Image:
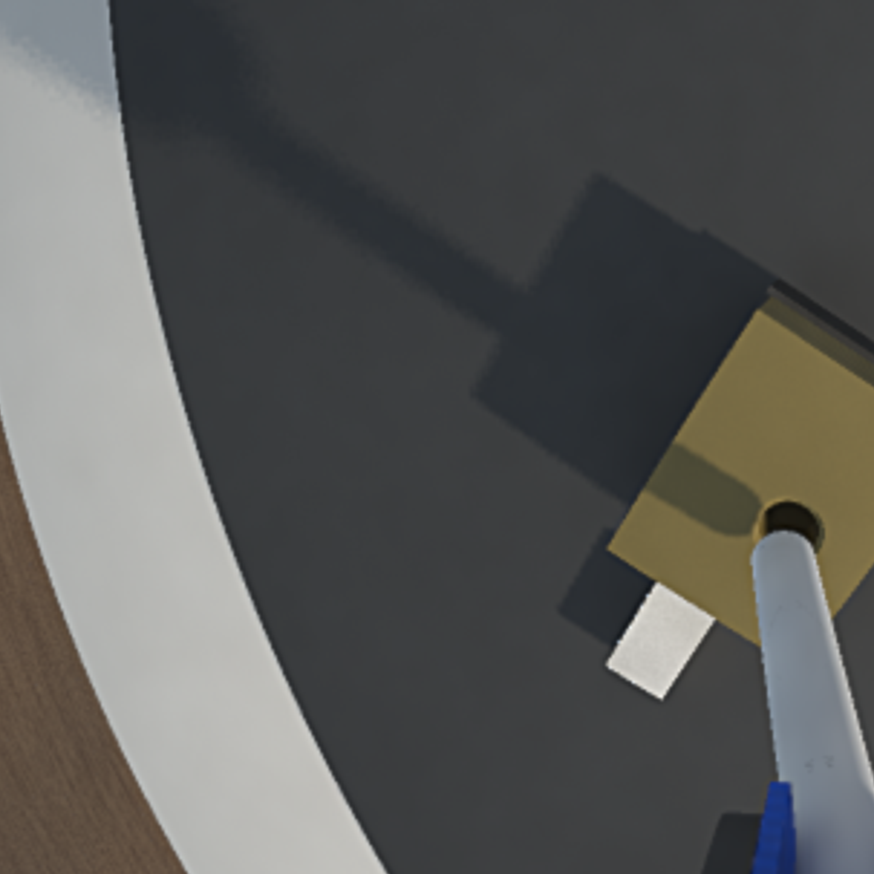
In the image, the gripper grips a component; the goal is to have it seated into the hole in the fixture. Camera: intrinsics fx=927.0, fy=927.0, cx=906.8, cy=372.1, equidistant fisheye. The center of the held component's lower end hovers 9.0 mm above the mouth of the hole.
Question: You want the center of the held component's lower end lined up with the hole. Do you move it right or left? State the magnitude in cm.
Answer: 0.07 cm left
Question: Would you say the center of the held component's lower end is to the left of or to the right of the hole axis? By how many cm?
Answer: 0.07 cm right
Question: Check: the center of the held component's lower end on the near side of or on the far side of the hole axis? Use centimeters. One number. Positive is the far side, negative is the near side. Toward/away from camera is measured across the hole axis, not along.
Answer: +0.17
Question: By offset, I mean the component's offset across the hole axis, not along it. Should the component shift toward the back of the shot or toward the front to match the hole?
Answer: Toward the front
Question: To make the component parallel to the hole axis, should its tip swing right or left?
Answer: right
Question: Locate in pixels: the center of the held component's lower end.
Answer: (783, 559)
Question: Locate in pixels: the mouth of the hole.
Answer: (788, 531)
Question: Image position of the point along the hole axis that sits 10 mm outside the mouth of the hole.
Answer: (781, 552)
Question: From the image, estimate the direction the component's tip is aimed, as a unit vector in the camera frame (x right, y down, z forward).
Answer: [-0.20, -0.26, 0.94]
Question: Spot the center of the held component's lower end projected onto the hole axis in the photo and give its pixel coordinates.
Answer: (781, 550)
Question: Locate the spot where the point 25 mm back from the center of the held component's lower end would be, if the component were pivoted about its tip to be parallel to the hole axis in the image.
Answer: (763, 623)
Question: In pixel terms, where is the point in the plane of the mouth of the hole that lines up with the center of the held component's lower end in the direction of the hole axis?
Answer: (789, 540)
